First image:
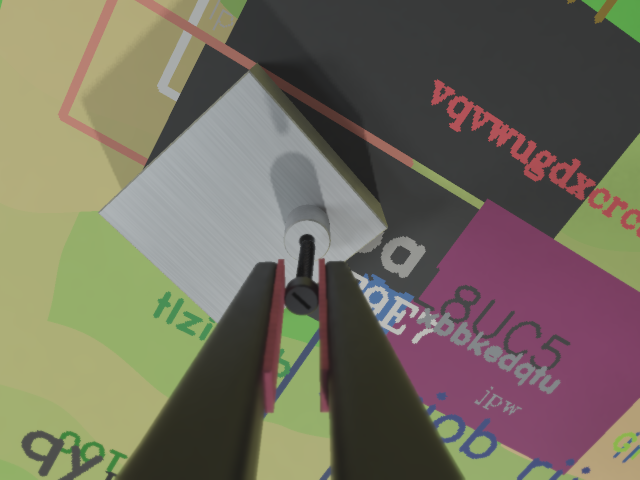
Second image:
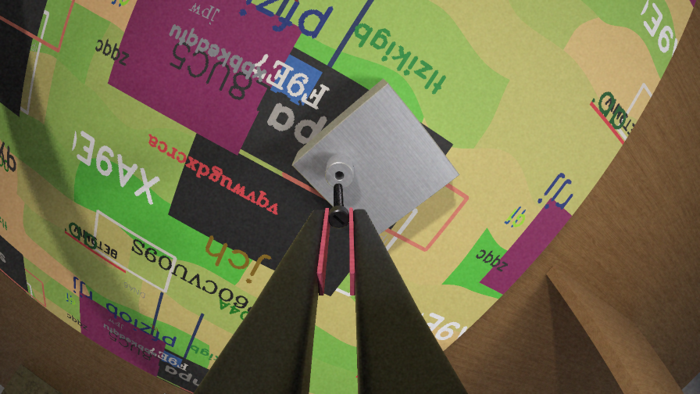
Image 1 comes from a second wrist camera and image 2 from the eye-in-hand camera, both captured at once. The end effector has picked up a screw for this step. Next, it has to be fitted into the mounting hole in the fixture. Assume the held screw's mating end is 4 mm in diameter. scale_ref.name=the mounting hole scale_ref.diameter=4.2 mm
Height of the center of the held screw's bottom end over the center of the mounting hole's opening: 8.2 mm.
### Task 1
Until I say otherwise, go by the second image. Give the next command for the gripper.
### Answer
Tilt the screw's rear end 2° left, pivoting on its tip. Move the screw 2.0 mm closer to the camera. Then slide it straight in.
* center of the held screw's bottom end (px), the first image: (307, 246)
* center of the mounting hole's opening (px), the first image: (307, 241)
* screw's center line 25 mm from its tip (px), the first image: (302, 290)
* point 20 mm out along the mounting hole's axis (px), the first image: (306, 272)
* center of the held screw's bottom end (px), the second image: (338, 187)
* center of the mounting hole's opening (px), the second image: (339, 175)
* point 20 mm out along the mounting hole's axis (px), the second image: (338, 194)
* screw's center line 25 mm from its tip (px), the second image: (338, 213)
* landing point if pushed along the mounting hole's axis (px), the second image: (338, 179)
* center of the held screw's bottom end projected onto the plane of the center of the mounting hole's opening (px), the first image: (308, 234)
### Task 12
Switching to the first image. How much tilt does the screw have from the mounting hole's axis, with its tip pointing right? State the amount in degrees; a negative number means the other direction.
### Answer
2
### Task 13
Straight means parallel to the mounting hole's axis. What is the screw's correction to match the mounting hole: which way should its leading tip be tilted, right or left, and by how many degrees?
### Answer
Left, 2 degrees
